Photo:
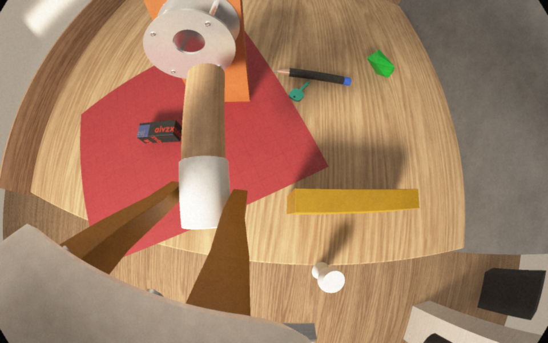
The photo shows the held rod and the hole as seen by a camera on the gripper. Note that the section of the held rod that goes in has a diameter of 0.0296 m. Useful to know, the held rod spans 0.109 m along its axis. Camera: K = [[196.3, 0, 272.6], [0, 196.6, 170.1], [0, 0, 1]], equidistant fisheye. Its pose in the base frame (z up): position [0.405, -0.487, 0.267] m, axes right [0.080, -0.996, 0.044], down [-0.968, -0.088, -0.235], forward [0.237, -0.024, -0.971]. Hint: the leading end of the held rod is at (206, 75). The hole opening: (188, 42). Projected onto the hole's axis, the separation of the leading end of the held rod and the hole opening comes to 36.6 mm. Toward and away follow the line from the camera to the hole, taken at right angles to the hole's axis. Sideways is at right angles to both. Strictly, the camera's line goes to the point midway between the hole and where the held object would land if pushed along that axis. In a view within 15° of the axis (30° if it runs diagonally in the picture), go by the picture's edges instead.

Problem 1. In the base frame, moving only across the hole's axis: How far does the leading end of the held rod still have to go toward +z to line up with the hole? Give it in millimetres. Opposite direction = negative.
6.8

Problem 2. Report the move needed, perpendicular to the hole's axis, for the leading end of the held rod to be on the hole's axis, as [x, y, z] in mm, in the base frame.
[-1.7, 21.8, 6.8]

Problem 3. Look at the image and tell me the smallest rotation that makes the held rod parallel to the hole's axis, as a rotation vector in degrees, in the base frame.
[0, 4, -6]

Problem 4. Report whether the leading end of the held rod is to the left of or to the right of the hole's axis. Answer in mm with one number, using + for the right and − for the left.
22.5

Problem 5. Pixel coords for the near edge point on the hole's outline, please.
(192, 30)

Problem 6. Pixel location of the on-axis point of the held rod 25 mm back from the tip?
(204, 102)

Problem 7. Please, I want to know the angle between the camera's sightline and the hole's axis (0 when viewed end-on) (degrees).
43

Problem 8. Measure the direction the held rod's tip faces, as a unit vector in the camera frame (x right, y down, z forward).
[-0.09, -0.98, 0.16]

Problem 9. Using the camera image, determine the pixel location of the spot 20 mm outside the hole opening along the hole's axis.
(182, 57)

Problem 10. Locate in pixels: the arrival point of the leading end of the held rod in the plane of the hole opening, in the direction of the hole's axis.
(213, 45)
